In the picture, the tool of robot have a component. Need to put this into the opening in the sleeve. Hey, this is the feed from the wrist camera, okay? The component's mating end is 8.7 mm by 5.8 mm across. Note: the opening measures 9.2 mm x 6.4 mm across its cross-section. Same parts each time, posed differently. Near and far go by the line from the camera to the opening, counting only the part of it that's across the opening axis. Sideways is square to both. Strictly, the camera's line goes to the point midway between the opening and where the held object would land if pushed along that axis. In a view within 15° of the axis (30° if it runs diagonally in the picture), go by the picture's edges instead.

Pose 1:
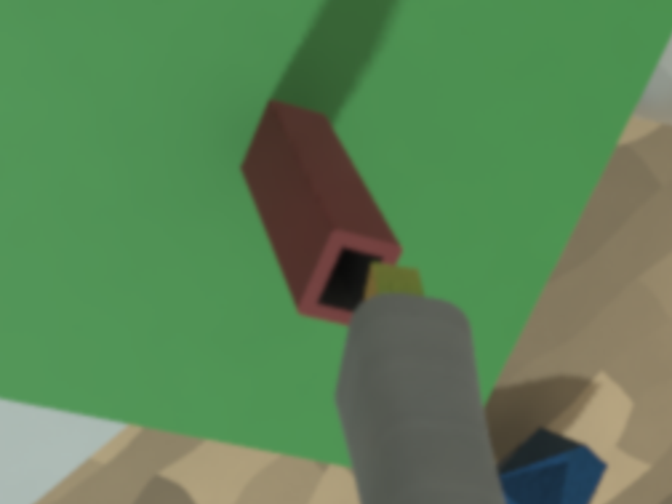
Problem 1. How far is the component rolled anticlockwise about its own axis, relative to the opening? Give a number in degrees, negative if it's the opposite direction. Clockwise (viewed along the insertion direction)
12
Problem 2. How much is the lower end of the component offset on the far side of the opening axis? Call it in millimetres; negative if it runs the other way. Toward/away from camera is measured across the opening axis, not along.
-3.5
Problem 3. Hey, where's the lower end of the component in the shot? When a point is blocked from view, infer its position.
(388, 294)
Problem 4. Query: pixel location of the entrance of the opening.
(349, 280)
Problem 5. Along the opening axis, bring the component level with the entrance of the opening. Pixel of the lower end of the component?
(364, 248)

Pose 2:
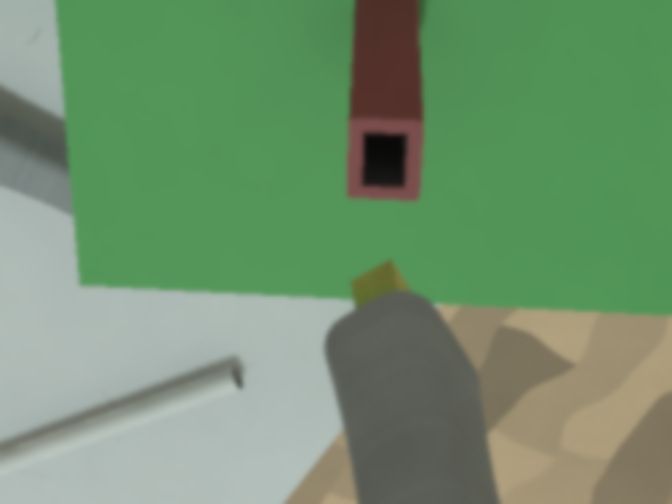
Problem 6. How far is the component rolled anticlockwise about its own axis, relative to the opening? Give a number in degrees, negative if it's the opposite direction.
32
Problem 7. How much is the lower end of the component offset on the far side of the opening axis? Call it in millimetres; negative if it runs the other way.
2.7
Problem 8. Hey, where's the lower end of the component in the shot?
(387, 294)
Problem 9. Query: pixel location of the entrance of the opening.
(384, 160)
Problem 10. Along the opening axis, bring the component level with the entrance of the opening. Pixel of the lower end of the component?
(387, 176)
